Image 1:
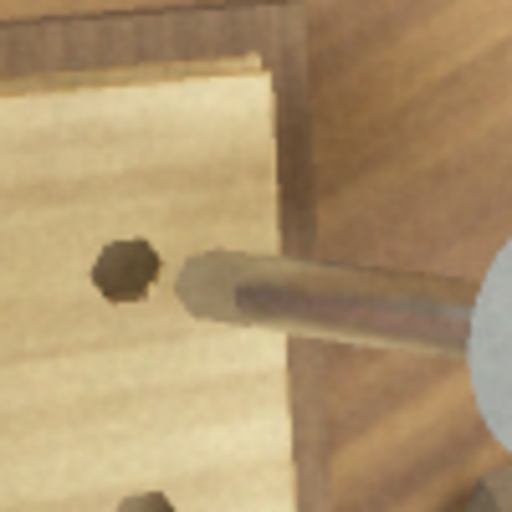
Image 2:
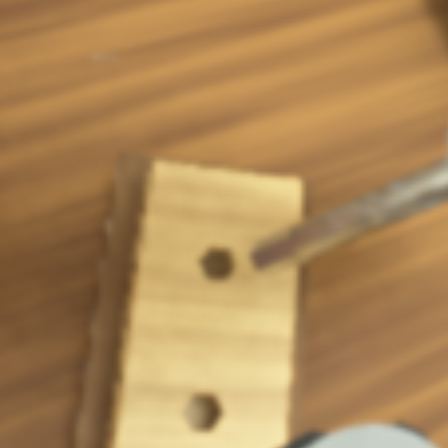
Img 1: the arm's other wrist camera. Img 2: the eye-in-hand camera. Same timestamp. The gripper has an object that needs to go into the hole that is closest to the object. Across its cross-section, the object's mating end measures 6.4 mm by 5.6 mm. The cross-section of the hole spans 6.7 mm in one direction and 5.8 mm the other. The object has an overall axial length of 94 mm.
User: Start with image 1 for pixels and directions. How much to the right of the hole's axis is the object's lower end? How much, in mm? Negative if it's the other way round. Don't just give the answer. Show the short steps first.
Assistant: Tip at (202, 282), hole at (127, 271)
Gap along the axis ≈ 6.0 mm
Pushed straight in, it lands at (196, 265)
Its miss has a component of 67.0 px to the right
Scale that way ≈ 11.7 px/mm
Offset = 67.0 / 11.7 = 5.7 mm
So: +5.7
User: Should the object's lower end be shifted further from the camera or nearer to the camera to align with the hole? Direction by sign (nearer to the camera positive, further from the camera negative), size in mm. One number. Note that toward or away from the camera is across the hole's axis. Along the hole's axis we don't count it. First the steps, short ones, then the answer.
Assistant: Image 1: tip at (202, 282), hole at (127, 271)
Image 2: tip at (262, 259), hole at (218, 263)
Let g be the gap along the axis, d the offset away from image 1's camera, and s the offset to the right in image 1
s ≈ 5.7 mm
In image 1 it looks 3.0 mm out along the axis: 0.27 g + 0.96 d - 0.05 s = 3.0
In image 2 it looks 4.6 mm out along the axis: 0.33 g - 0.68 d + 0.65 s = 4.6
Solving: g = 6.2 mm, d = 1.7 mm
So: +1.7
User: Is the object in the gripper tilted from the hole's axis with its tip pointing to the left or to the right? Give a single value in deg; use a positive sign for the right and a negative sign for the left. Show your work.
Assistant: Tip at (202, 282)
30 mm back along its center line: (412, 312)
If it were straight, that would be at (243, 387)
The difference has a component of 186.7 px to the right
At about 13.35 px/mm, that's 186.7 / 13.35 = 14.0 mm
Its rear end leans asin(14.0 / 30) = 28° that way, so its tip points to the left
So: -28
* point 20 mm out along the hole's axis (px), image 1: (144, 335)
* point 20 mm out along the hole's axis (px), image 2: (246, 227)
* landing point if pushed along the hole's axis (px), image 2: (253, 269)
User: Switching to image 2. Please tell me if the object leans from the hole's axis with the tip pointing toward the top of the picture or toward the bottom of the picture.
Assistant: down
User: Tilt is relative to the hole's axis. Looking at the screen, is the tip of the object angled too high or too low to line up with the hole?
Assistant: Too low
